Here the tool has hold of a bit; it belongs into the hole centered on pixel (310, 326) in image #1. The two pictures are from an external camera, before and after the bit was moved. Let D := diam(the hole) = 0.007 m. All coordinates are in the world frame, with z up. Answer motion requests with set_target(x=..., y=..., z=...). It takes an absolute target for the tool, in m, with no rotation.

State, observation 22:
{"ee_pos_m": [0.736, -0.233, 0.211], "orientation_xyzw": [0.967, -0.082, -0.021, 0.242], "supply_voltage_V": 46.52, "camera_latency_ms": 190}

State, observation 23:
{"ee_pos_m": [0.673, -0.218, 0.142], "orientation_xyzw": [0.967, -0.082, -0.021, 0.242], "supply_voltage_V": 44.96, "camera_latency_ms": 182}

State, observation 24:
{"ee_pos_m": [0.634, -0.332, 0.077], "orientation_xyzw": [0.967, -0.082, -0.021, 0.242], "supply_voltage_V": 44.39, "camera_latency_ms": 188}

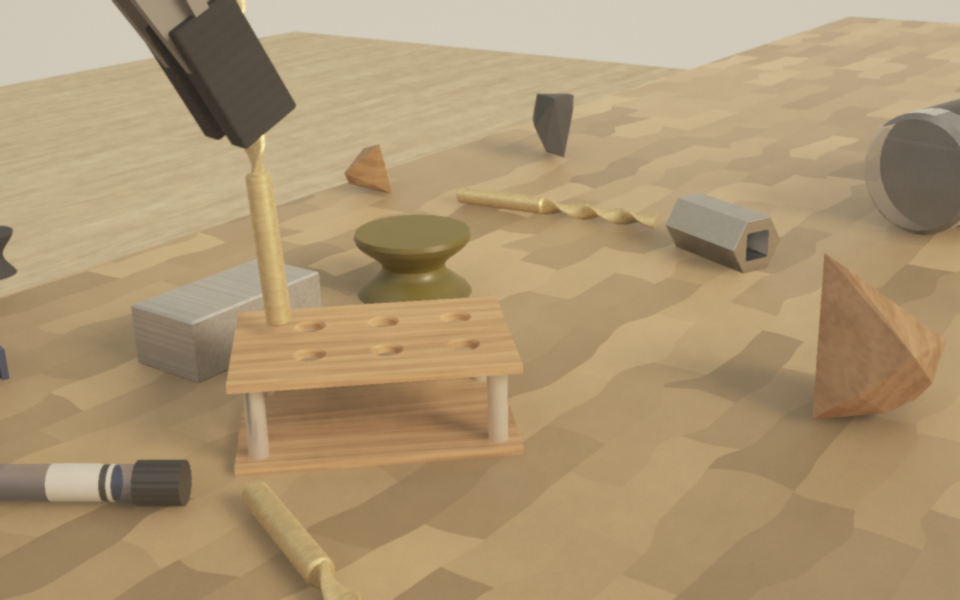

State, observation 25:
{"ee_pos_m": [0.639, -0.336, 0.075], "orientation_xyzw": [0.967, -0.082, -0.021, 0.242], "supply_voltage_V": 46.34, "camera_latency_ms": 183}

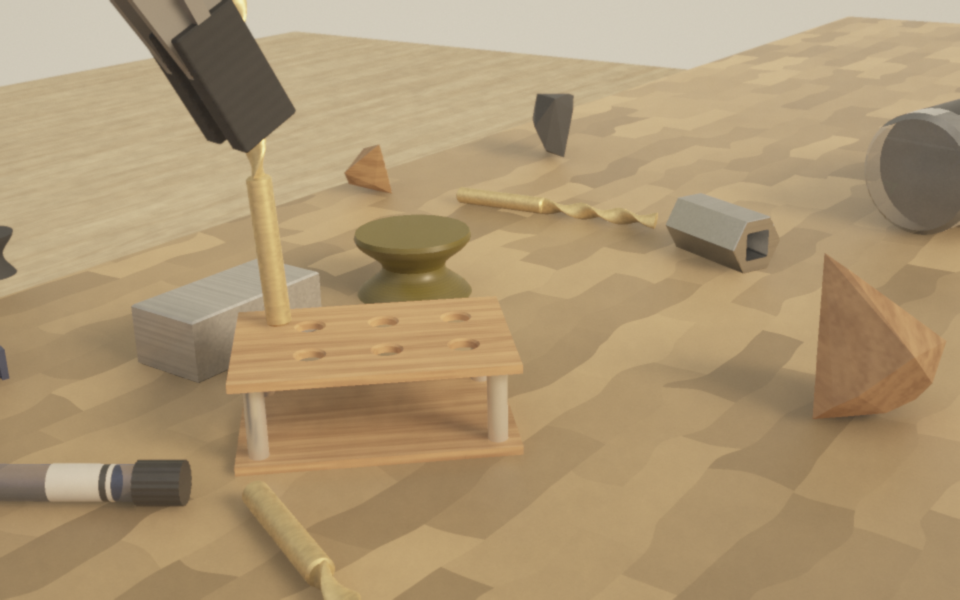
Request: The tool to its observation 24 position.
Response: set_target(x=0.634, y=-0.332, z=0.077)
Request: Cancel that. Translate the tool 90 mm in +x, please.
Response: set_target(x=0.729, y=-0.336, z=0.075)
